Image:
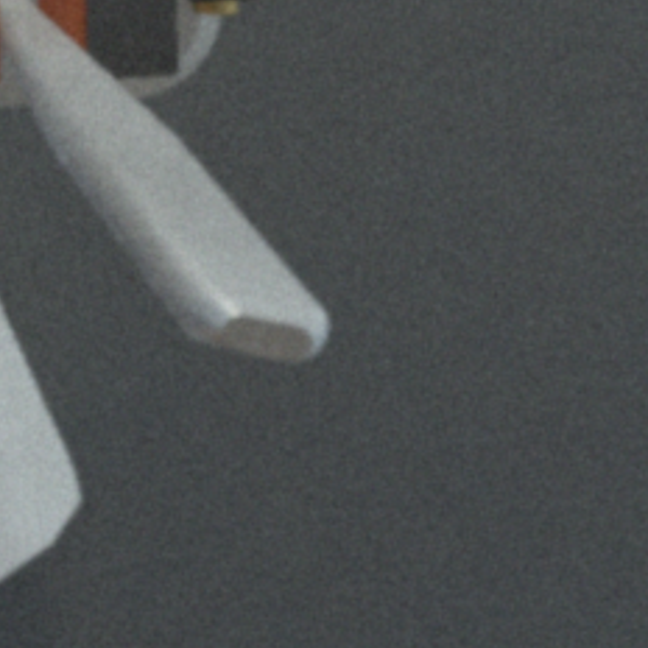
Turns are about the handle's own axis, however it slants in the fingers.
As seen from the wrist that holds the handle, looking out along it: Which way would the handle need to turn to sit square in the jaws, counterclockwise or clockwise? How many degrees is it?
Clockwise, 16 degrees
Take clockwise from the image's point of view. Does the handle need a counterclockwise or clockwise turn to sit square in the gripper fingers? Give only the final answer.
Counterclockwise
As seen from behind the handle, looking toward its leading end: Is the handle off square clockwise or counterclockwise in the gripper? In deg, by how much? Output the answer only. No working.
Counterclockwise, 16 degrees
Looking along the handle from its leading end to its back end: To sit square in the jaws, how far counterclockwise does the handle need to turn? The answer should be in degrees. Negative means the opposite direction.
16
